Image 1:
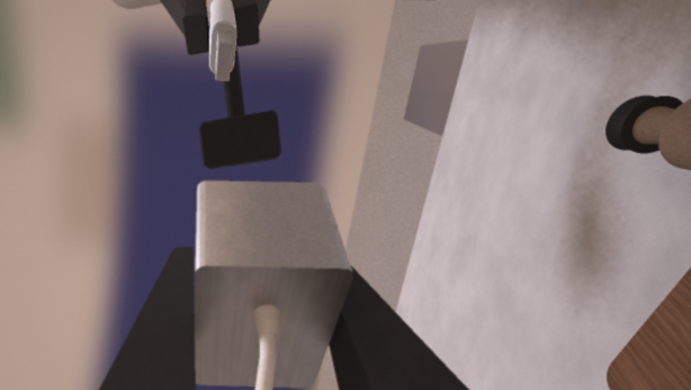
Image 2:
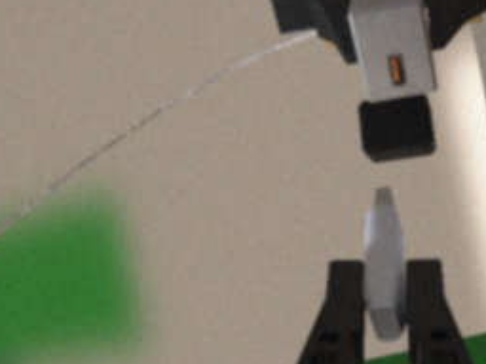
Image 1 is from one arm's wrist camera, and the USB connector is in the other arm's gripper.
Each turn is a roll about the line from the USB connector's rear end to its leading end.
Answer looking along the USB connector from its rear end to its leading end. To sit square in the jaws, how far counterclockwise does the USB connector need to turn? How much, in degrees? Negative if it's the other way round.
-11
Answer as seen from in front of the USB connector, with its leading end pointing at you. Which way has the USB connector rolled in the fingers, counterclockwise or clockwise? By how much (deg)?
11° clockwise
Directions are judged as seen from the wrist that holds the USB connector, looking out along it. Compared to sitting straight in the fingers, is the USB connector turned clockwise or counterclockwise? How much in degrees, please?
11° counterclockwise
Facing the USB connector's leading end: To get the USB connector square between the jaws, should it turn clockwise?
no
